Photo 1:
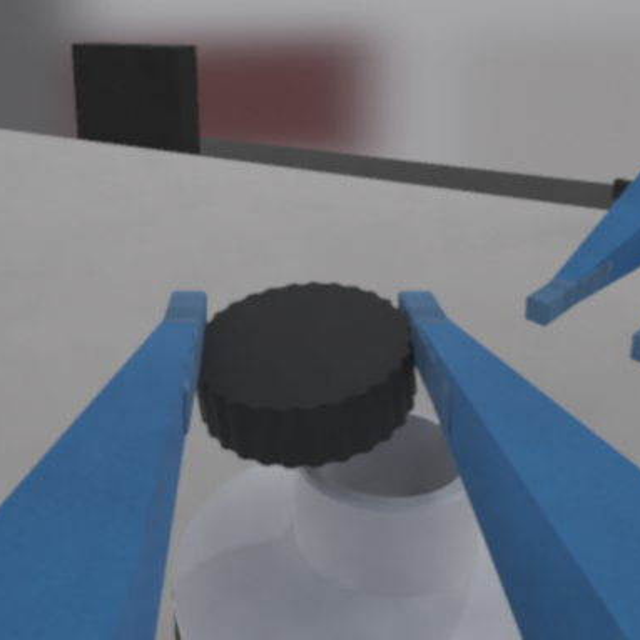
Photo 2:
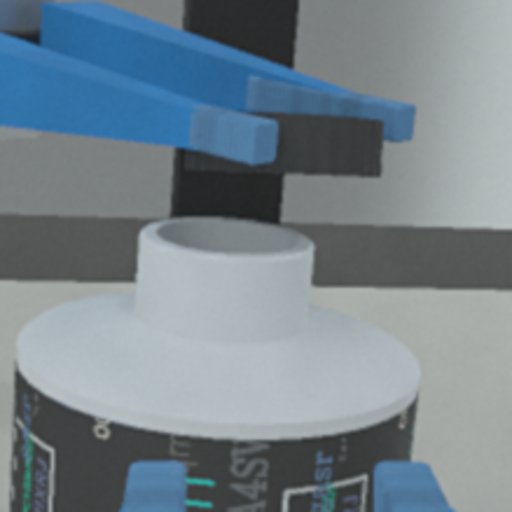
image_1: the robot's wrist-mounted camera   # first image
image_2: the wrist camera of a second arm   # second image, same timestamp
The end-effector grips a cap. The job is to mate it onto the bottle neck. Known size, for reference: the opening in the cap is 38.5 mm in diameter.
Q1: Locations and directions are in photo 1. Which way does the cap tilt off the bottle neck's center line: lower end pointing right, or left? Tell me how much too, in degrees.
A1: Right, 6 deg

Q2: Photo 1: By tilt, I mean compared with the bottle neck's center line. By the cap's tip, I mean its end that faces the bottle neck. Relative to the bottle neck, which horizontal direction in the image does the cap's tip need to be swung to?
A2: Left

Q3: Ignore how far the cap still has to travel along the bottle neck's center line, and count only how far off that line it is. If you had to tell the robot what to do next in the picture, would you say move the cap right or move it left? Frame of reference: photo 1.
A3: I'd say move it right.

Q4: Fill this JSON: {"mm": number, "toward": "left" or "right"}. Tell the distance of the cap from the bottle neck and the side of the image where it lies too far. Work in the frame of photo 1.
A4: {"mm": 15.4, "toward": "left"}

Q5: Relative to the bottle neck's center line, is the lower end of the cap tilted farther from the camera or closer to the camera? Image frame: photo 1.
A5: Farther

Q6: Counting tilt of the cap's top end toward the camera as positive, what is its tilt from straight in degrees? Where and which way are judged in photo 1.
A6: 9°

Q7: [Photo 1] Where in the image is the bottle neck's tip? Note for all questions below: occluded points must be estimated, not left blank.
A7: (386, 449)

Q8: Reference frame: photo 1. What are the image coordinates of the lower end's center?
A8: (307, 390)

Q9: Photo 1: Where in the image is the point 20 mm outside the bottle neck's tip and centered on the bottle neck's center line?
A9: (387, 354)

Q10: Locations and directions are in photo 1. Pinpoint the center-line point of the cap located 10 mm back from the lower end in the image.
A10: (301, 347)

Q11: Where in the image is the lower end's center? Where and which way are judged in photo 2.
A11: (283, 173)

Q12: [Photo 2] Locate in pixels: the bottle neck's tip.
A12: (227, 236)

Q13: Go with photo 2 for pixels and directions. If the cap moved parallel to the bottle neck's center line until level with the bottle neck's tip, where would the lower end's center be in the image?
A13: (278, 228)

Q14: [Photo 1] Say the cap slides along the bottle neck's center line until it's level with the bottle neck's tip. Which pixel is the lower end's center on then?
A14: (307, 448)

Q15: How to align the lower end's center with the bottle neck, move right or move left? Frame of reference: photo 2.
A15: Left
